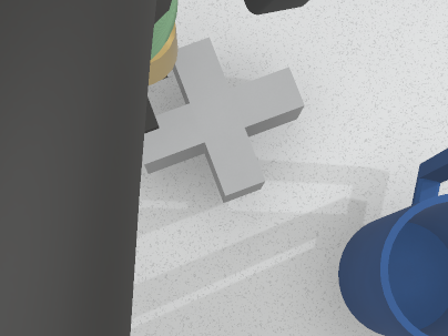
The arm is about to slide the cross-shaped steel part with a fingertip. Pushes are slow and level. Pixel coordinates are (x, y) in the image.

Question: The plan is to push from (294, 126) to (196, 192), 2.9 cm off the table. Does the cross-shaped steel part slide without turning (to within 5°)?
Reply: No.
